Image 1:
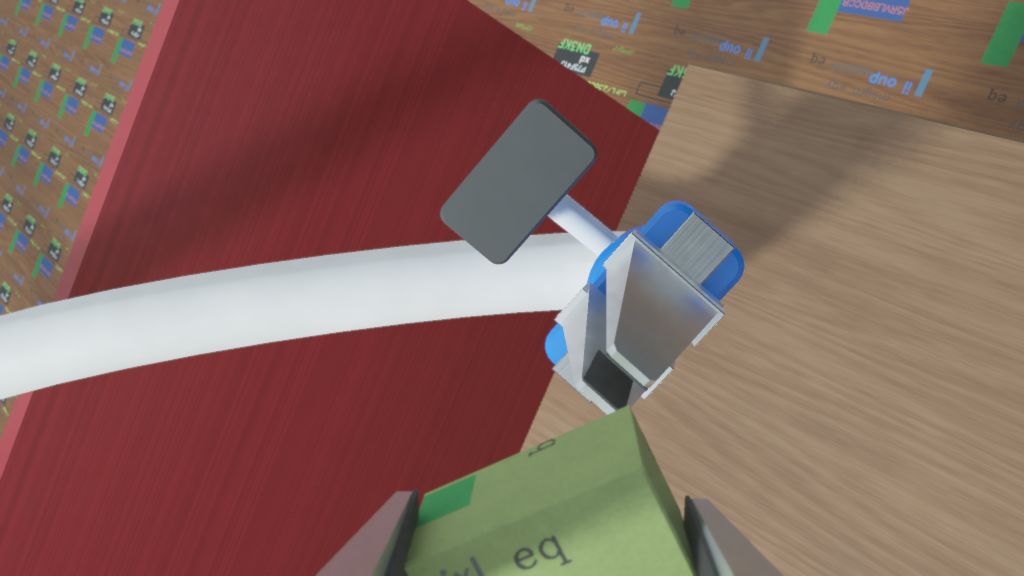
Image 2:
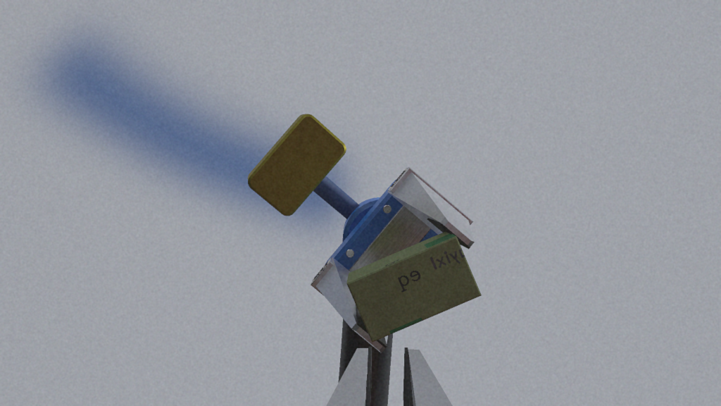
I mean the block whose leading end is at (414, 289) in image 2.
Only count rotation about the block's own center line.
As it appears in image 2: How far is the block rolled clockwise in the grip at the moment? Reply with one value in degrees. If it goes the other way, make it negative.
27
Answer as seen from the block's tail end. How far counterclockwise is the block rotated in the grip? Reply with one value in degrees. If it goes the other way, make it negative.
27
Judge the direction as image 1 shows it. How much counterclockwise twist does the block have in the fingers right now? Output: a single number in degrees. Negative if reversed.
27
